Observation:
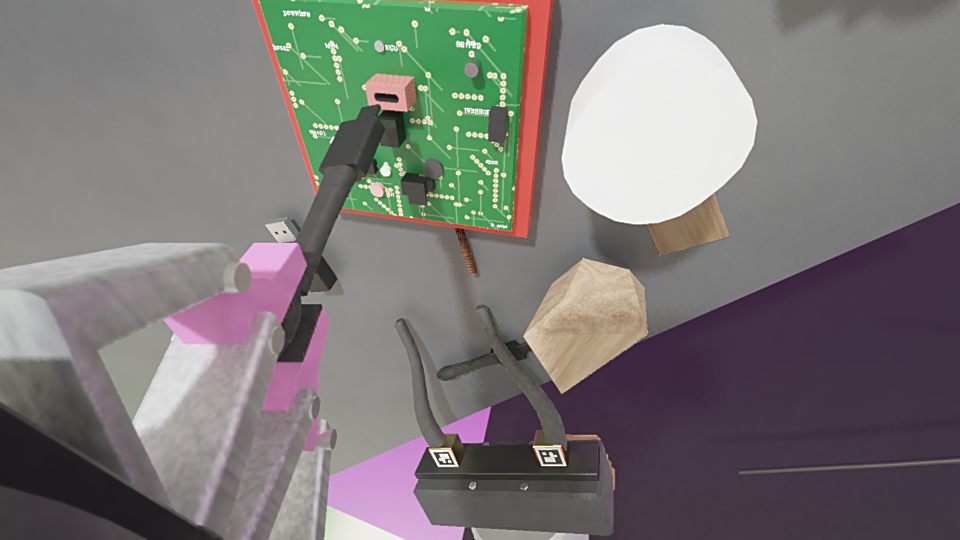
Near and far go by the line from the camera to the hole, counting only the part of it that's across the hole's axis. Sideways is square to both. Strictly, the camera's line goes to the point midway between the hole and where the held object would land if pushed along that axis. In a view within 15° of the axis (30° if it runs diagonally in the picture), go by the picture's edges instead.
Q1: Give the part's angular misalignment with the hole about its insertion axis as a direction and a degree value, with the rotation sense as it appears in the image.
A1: anticlockwise 17 deg
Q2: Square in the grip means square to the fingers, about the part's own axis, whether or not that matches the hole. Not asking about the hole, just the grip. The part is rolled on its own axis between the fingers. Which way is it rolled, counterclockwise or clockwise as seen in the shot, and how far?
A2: Counterclockwise, 17°
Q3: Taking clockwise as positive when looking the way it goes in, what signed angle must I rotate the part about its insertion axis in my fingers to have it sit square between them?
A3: 17°
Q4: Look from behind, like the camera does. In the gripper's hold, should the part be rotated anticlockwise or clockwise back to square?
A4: It should be rotated clockwise by 17 degrees.
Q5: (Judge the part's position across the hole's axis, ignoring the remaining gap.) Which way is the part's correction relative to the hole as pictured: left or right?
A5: Right
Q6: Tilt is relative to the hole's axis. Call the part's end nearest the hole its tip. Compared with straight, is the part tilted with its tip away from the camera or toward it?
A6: It's tilted with its tip toward the camera.
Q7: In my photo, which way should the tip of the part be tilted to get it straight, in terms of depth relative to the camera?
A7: Away from the camera
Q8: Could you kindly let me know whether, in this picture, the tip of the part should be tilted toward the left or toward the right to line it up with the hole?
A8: The tip should be tilted toward the right.
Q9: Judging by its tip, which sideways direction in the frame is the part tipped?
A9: Left
